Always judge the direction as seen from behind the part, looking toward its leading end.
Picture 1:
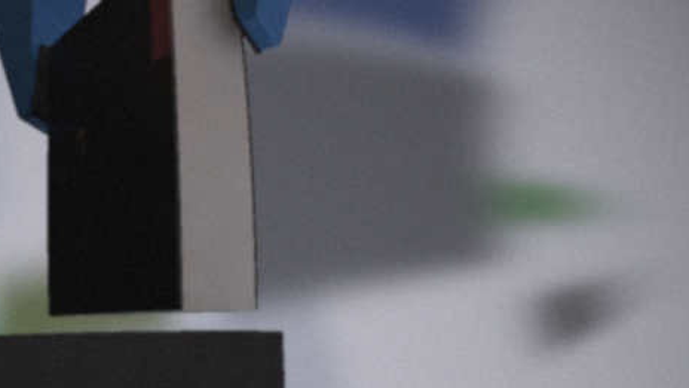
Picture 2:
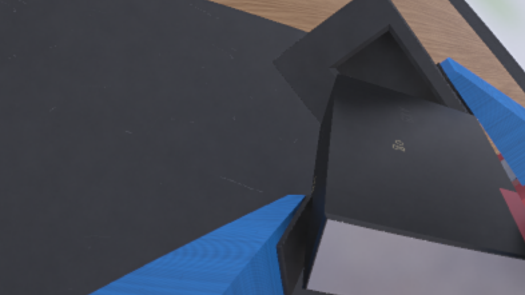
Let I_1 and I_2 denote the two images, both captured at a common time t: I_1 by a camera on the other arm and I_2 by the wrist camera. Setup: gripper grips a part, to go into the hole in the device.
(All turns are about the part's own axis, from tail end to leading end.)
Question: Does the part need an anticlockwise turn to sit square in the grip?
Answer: Yes
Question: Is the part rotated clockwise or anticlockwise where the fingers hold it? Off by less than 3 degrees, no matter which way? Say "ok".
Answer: Clockwise
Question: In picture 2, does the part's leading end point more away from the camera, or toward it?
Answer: Away
